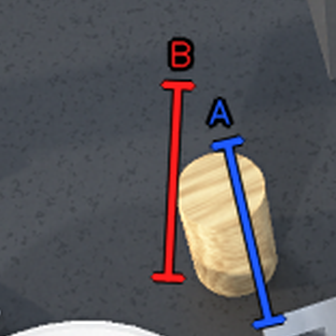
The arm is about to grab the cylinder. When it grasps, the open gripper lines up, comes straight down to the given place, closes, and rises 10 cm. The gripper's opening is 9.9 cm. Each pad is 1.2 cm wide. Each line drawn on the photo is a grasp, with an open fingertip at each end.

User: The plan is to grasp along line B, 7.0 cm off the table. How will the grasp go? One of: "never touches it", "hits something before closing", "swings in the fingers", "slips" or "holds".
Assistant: never touches it
